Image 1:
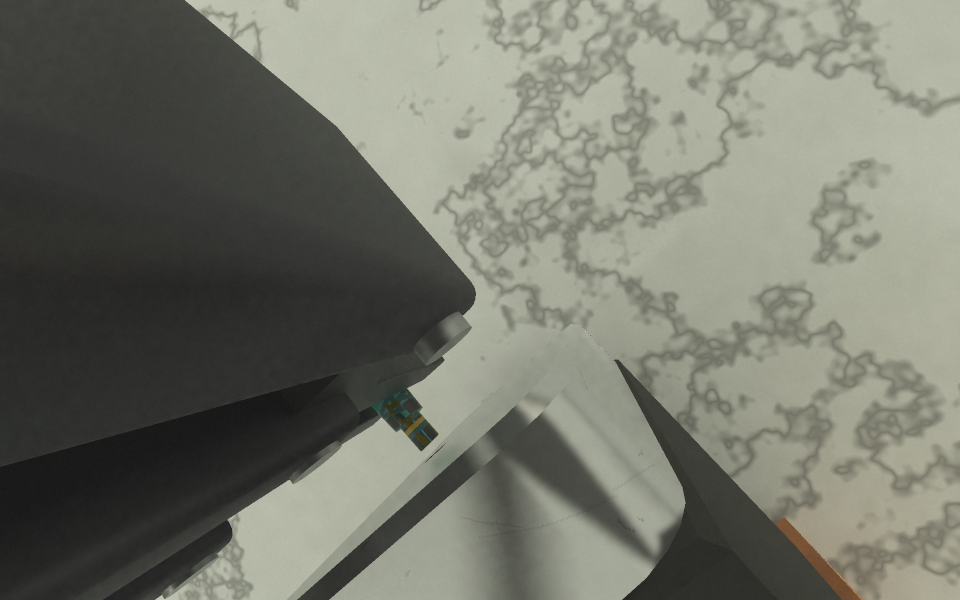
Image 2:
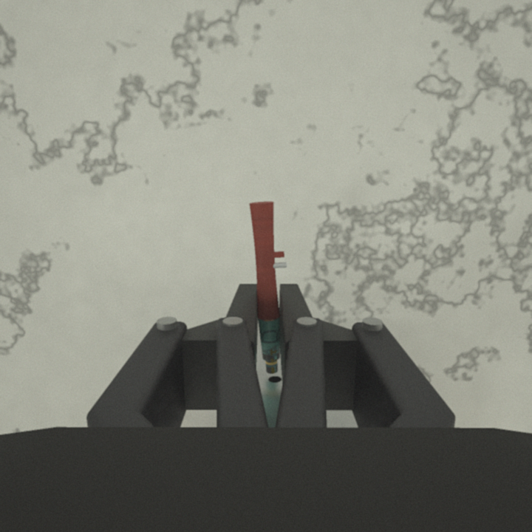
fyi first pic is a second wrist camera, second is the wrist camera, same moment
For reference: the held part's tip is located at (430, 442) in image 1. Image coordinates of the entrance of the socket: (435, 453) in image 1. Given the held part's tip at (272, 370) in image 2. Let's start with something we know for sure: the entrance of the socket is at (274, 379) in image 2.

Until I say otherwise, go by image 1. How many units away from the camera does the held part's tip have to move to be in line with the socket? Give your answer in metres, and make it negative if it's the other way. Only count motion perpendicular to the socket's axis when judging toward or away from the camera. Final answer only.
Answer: -0.003

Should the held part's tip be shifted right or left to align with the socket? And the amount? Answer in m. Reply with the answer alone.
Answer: 0.000 m
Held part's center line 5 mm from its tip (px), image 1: (408, 418)
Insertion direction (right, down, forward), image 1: [0.66, 0.73, -0.16]
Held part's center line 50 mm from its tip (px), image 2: (262, 212)
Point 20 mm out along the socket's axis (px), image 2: (273, 319)
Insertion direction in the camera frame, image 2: [0.02, 0.96, 0.27]
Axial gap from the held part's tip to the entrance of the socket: 0.002 m
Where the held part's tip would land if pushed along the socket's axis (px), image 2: (272, 375)
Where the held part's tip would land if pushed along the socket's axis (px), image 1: (436, 450)

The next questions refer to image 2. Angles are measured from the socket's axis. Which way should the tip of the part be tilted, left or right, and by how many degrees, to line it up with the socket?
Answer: Left, 2.2 degrees

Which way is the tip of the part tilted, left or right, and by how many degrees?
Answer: Right, 2.2 degrees
